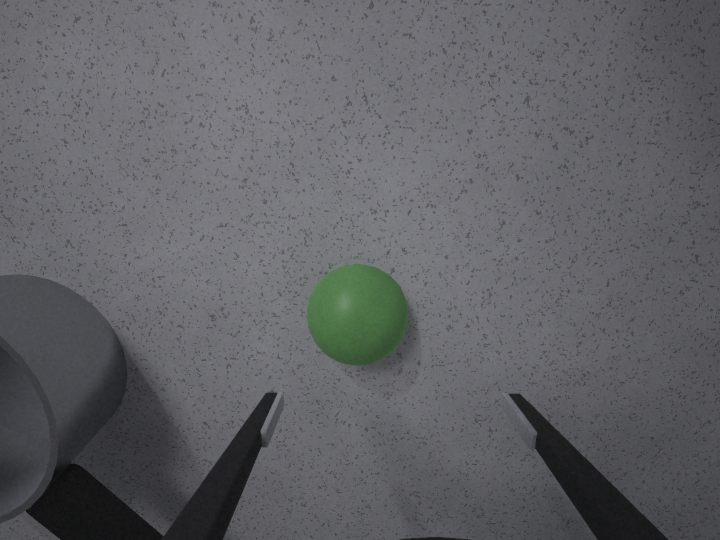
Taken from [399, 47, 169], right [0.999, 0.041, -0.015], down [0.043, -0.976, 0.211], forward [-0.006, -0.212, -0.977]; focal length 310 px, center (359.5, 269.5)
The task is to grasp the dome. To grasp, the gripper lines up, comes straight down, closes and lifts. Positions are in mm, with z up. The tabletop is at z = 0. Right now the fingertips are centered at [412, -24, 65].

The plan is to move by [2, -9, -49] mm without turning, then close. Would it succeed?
No.

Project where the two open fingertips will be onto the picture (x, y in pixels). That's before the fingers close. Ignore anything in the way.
[310, 357] and [461, 357]

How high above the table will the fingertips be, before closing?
16 mm

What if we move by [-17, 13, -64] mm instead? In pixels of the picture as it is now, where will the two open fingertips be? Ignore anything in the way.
[283, 307] and [425, 307]

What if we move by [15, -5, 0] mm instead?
[322, 412] and [538, 413]

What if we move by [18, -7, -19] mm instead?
[335, 388] and [521, 389]
